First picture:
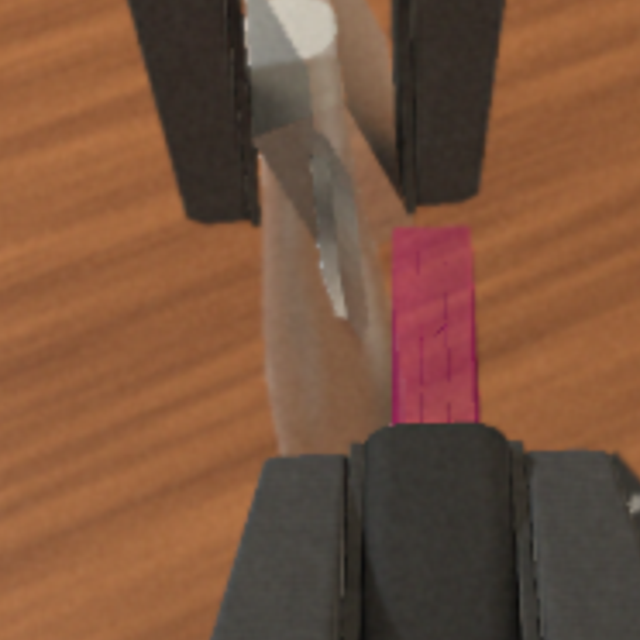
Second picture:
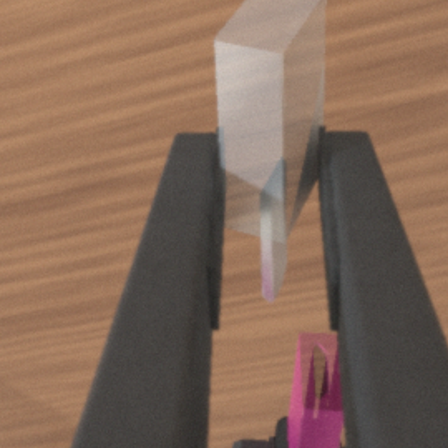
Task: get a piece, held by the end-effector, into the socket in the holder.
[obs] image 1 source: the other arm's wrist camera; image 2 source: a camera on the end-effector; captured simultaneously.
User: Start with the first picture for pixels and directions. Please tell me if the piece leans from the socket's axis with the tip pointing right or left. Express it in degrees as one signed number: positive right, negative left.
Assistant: 5
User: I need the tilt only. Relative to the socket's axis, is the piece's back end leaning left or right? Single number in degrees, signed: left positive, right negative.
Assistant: 5
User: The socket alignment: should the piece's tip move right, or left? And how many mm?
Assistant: 5.4 mm right
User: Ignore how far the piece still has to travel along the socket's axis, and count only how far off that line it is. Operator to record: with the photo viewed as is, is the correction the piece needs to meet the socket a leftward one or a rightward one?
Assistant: Rightward
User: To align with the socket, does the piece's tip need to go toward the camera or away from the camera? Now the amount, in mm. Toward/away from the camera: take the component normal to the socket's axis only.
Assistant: 7.9 mm toward
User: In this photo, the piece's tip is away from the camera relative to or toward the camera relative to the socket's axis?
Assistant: away
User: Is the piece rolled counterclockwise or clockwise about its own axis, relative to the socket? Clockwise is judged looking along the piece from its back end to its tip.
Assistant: clockwise
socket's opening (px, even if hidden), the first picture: (432, 292)
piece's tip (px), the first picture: (351, 332)
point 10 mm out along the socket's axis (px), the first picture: (430, 191)
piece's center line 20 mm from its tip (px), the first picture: (332, 149)
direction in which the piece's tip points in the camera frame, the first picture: [0.08, 0.66, -0.75]
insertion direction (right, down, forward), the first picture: [-0.01, 0.65, -0.76]
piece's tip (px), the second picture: (276, 292)
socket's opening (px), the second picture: (321, 369)
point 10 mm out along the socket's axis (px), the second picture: (330, 310)
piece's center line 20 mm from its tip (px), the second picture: (274, 166)
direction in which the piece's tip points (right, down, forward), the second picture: [0.05, 0.87, 0.49]
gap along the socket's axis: 4.3 mm
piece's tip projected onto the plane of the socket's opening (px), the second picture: (273, 316)
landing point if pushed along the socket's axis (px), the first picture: (350, 378)
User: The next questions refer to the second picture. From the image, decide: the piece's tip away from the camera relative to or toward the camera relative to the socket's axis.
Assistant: away
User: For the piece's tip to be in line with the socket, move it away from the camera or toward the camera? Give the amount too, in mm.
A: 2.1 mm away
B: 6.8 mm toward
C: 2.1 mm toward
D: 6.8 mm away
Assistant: B
